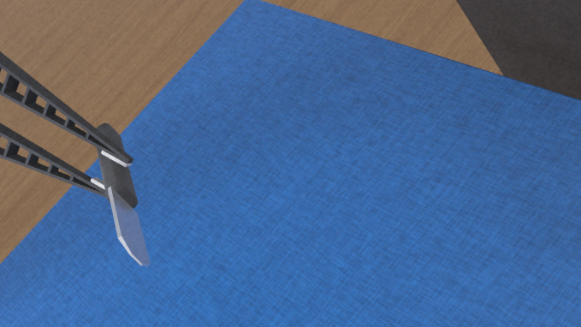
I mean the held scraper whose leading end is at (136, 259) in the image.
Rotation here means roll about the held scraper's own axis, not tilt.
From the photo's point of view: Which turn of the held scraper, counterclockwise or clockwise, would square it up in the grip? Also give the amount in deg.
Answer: 31° counterclockwise
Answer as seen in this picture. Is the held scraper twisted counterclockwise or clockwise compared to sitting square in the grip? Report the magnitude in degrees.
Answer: 31° clockwise
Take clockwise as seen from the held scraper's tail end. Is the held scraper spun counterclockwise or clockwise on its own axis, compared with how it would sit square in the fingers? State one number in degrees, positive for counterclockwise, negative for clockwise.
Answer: +31
